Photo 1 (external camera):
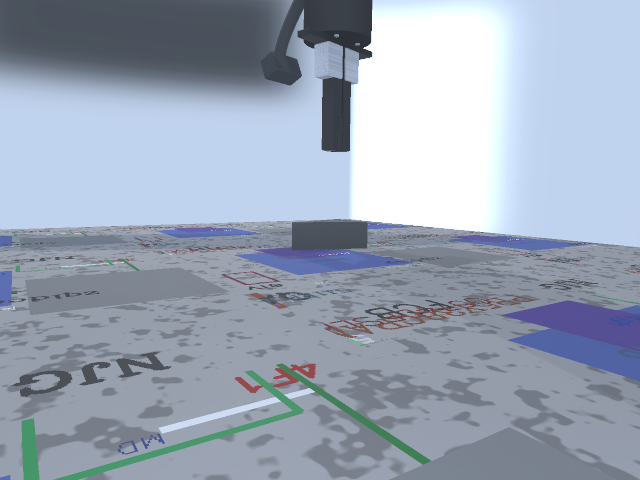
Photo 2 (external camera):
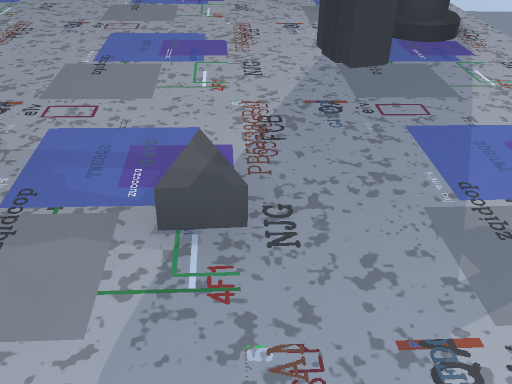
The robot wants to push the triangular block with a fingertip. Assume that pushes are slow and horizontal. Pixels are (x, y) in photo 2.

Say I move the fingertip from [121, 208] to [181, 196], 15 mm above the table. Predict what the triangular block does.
It slides, and turns counterclockwise by about 25° (seen from above).
